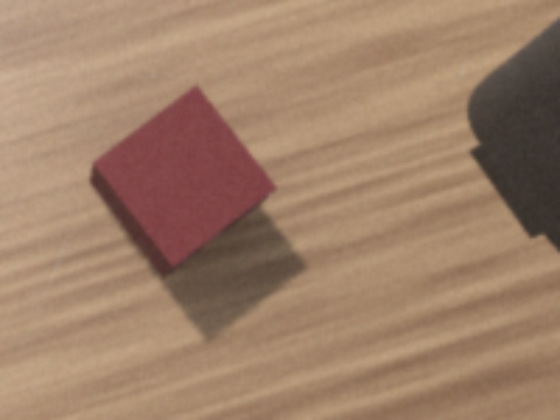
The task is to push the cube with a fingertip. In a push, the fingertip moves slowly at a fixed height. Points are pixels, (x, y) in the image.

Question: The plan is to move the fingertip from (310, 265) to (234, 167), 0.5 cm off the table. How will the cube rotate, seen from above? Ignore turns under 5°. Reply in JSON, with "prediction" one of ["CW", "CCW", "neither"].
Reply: {"prediction": "CCW"}

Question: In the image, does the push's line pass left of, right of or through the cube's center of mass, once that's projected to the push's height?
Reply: Right of it

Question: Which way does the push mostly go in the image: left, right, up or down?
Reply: up
